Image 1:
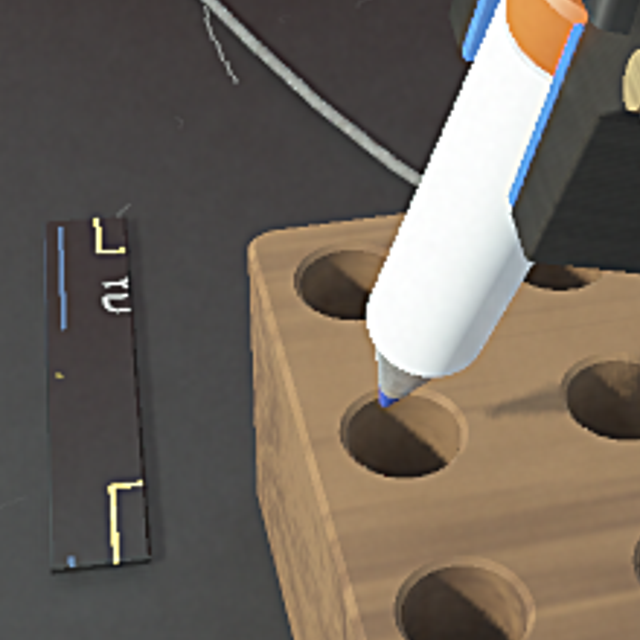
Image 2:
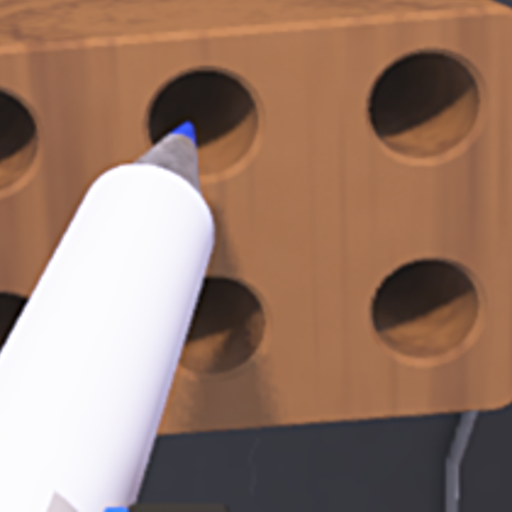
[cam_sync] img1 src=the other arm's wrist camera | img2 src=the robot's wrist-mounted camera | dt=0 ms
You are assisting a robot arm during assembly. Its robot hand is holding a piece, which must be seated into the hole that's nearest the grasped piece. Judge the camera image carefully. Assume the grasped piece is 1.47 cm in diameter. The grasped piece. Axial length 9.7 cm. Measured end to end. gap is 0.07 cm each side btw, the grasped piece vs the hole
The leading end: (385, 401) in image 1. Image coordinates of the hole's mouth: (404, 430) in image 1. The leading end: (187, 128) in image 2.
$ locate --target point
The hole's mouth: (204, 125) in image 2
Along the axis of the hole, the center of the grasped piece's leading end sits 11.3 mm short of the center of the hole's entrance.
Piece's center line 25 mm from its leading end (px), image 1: (427, 321)
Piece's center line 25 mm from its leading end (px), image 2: (147, 224)
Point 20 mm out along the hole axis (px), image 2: (242, 179)
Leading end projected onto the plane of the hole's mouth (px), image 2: (170, 101)
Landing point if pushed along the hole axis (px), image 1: (383, 460)
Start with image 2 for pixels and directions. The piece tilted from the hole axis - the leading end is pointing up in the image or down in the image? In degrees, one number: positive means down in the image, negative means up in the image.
-7.1
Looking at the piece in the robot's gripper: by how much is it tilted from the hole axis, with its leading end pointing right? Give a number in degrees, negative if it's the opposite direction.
22.2
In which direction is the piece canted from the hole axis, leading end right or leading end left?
Right
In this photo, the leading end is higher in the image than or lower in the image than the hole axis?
Higher
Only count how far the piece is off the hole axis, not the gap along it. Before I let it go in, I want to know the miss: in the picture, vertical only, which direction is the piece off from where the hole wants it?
Up
